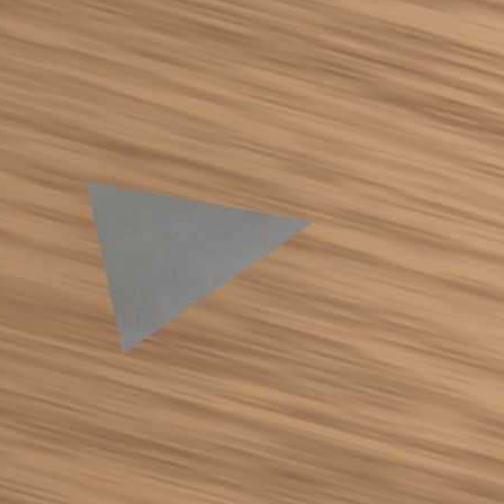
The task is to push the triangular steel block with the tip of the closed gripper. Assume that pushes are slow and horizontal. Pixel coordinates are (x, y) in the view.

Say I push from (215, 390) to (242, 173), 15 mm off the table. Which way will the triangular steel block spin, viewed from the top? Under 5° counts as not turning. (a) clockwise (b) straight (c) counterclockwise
c
